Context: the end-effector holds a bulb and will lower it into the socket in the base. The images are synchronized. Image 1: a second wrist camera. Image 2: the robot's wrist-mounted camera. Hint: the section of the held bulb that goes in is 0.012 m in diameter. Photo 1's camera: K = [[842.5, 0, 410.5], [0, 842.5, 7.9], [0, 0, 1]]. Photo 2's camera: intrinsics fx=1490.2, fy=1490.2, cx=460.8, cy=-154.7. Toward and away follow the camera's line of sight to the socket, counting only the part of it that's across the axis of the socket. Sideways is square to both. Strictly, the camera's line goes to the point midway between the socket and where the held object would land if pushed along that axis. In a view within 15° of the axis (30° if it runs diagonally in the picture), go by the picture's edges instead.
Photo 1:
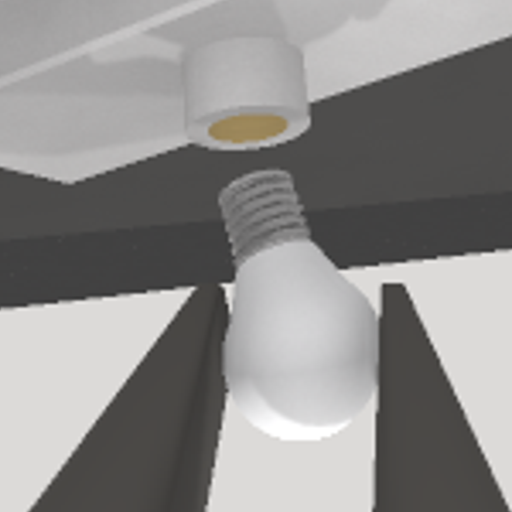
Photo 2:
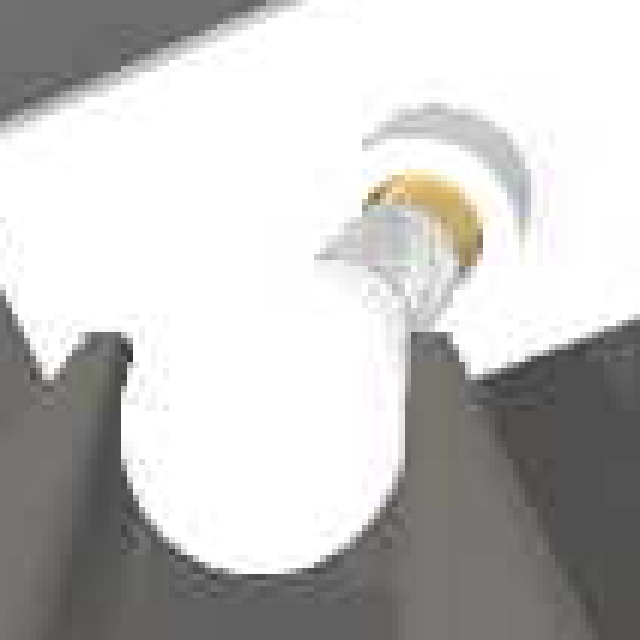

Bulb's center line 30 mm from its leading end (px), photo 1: [313, 382]
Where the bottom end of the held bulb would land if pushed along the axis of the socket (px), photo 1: [250, 131]
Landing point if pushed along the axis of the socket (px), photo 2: [419, 221]
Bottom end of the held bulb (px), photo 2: [401, 259]
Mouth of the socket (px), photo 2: [420, 233]
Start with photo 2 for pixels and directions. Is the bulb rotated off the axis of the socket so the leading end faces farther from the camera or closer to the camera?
Closer
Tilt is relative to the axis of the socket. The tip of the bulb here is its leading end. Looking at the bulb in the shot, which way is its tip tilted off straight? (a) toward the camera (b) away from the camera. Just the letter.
a
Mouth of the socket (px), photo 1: [248, 128]
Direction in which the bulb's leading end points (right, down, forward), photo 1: [-0.36, -0.78, 0.51]
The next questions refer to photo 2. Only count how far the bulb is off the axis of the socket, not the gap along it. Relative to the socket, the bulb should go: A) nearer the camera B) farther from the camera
B
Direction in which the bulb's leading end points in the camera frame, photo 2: [0.36, -0.21, 0.91]
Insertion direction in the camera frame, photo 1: [-0.16, -0.88, 0.45]
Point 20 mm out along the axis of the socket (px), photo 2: [377, 322]
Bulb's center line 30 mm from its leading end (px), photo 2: [240, 446]
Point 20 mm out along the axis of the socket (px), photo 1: [258, 256]
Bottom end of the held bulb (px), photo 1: [254, 187]
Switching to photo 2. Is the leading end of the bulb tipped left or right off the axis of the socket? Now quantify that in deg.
Right, 9°
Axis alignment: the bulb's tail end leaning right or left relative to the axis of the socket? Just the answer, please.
Left
